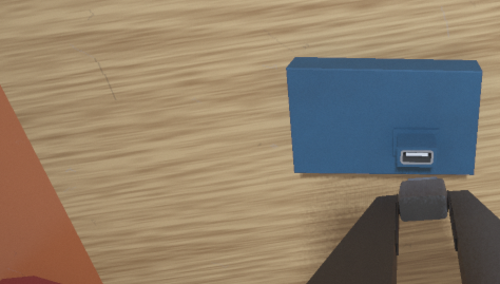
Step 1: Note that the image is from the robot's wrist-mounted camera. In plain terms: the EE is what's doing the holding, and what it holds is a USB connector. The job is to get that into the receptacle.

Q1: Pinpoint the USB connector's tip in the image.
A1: (422, 183)

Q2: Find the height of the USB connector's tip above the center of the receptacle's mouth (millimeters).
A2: 13.2

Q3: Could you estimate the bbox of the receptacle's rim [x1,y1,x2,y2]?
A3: [402, 152, 431, 162]

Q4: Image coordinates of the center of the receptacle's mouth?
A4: (416, 157)

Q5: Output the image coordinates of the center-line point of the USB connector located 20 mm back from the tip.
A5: (423, 196)

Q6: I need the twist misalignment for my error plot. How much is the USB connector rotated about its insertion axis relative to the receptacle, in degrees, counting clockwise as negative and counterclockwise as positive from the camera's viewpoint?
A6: 5°

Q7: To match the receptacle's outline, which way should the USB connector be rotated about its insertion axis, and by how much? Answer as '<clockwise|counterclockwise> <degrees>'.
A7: clockwise 5

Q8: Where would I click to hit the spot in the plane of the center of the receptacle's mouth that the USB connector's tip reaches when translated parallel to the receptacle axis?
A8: (421, 165)

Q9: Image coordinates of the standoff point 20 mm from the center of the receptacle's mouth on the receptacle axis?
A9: (418, 183)

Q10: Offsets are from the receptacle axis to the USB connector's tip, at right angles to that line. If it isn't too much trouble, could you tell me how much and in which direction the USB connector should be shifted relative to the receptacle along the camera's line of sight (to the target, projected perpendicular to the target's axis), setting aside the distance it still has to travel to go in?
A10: 4.4 mm toward the camera

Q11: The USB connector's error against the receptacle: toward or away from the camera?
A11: Away

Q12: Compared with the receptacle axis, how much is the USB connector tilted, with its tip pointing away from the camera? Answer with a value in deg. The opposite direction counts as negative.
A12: 20
